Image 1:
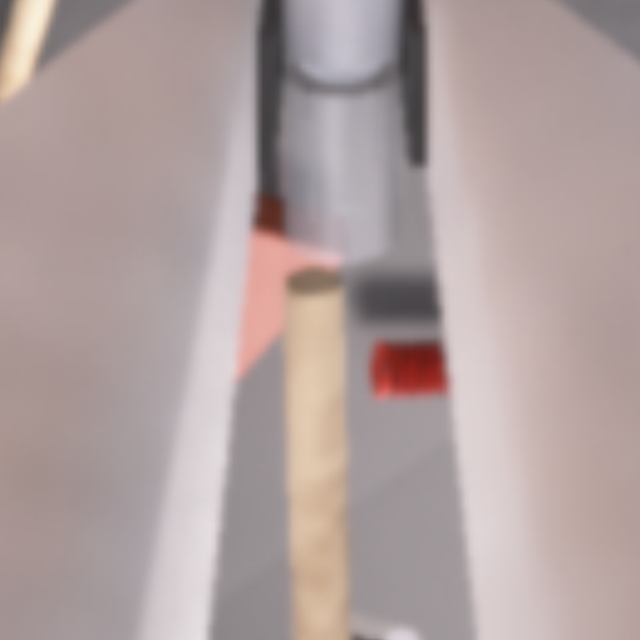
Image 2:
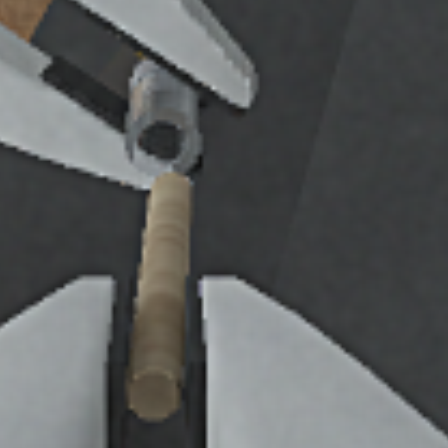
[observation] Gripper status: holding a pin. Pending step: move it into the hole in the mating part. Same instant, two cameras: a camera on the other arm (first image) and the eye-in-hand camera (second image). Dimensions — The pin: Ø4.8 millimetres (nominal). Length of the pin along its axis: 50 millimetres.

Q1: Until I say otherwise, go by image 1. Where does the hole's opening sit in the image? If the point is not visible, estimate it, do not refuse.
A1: (342, 230)
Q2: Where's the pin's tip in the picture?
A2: (311, 280)
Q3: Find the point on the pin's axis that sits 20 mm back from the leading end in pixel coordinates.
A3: (318, 495)
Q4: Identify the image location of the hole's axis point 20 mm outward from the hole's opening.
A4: (342, 448)
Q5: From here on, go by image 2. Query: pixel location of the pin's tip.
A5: (171, 191)
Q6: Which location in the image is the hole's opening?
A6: (162, 143)
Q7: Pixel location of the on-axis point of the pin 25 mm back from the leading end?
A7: (164, 276)
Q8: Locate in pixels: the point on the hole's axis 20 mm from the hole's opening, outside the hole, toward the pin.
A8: (160, 208)
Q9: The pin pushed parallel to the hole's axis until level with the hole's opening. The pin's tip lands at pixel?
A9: (171, 171)
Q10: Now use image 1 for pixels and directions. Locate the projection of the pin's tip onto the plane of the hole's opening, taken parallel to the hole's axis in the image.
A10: (311, 212)
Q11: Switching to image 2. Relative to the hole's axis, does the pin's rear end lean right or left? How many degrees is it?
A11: 1 deg left
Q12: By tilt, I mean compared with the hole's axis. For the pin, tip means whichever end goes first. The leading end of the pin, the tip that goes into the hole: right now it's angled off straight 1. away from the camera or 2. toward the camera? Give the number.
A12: 1
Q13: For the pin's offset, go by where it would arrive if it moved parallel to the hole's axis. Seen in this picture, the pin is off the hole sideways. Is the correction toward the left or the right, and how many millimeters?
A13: Toward the left, 1.1 mm
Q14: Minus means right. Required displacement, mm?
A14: 1.1 mm
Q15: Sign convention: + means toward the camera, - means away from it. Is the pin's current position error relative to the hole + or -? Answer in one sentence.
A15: The error is -.
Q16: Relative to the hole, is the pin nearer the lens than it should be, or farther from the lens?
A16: Farther
